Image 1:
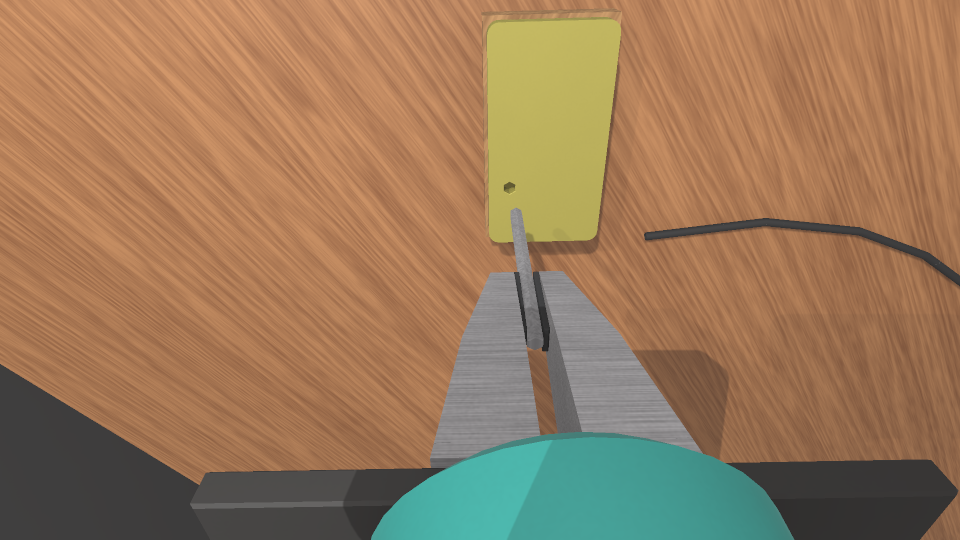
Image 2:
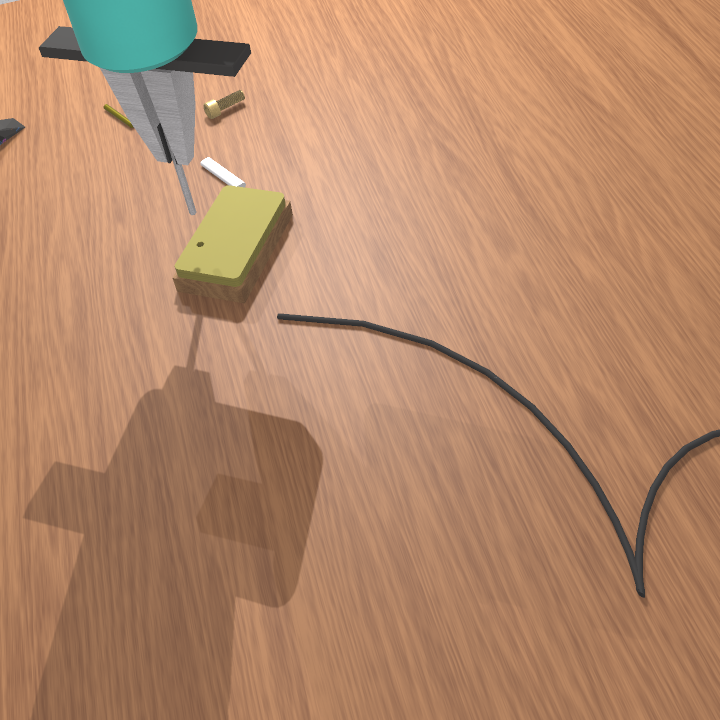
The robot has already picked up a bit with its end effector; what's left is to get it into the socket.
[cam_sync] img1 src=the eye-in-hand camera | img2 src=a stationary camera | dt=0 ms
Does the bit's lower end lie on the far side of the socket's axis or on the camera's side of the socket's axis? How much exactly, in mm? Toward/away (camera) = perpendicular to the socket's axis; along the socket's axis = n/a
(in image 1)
1.1 mm to the camera's side
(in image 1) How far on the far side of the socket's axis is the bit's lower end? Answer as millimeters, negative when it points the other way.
-1.1
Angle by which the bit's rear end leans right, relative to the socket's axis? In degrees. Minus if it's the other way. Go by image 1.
-0.2
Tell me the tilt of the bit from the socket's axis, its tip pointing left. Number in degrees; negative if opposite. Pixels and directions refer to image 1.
-0.2
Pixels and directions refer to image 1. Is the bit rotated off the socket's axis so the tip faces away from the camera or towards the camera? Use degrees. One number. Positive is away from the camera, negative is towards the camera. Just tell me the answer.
-1.2
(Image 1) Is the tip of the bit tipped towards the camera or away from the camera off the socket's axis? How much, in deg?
1.2 degrees towards
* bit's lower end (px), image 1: x=515, y=212
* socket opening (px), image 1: x=509, y=188
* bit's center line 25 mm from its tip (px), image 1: x=521, y=252
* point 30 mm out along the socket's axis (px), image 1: x=515, y=225
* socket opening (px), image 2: x=200, y=244
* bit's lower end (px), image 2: x=193, y=213
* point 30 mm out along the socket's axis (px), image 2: x=188, y=205
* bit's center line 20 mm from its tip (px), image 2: x=184, y=186
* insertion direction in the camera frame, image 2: [0.10, 0.64, 0.76]
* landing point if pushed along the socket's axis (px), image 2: x=201, y=243
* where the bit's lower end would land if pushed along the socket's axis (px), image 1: x=511, y=185
